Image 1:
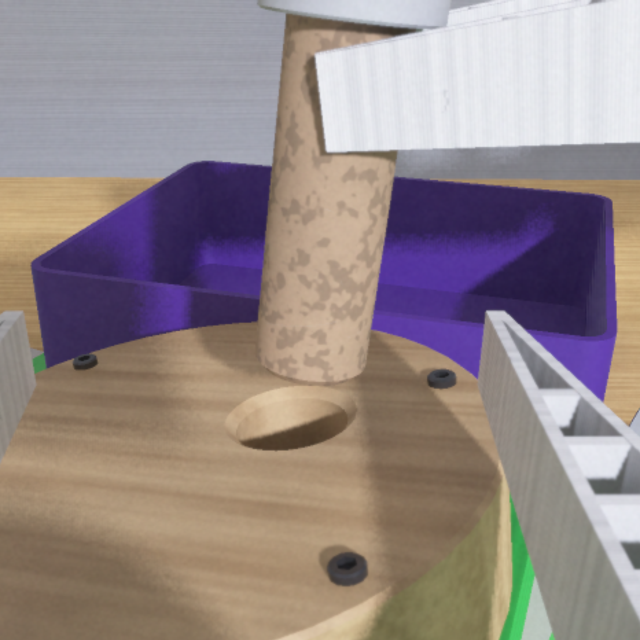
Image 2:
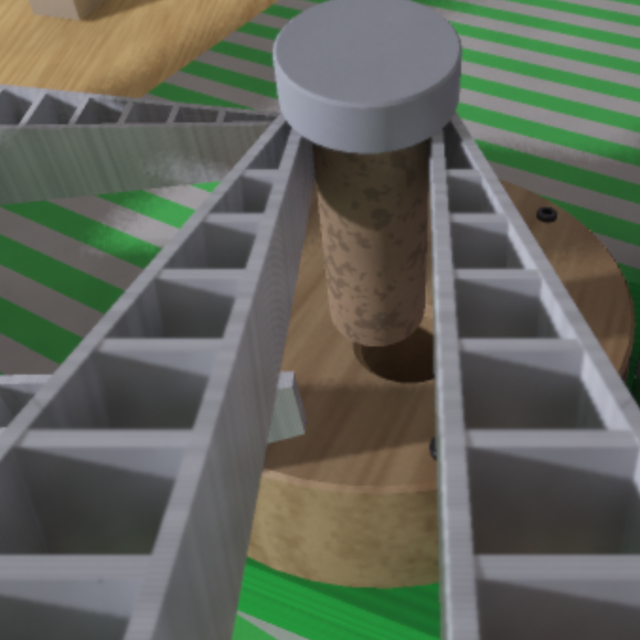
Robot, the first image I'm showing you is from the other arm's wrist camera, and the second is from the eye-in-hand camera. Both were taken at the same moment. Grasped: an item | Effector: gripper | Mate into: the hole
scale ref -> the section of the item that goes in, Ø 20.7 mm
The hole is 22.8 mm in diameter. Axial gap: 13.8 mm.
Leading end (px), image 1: (309, 365)
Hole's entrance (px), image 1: (290, 416)
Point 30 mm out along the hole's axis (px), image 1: (268, 275)
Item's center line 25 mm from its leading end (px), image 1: (325, 236)
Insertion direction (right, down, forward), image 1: [0.13, 0.90, 0.42]
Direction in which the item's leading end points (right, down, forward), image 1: [-0.11, 0.90, 0.41]
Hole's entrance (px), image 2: (410, 340)
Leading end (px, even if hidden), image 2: (377, 310)
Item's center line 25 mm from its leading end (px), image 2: (374, 234)
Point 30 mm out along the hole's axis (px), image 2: (409, 234)
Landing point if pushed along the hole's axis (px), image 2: (379, 357)
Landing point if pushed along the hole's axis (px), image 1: (318, 430)
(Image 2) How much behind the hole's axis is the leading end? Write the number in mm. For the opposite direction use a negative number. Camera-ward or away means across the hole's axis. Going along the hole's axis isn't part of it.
-5.3
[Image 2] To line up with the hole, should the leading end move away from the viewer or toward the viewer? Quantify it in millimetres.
Away, 5.3 mm
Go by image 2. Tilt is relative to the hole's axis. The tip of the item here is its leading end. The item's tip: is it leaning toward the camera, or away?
away
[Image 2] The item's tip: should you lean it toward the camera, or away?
toward
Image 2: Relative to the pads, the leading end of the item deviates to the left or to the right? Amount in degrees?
Left, 1°
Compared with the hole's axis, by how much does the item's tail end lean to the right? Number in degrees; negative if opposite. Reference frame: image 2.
0
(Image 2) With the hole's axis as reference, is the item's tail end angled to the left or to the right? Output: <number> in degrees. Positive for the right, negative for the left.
0
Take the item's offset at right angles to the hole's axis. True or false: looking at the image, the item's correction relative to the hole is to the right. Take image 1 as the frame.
False
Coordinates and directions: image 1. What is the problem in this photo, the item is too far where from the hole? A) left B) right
B
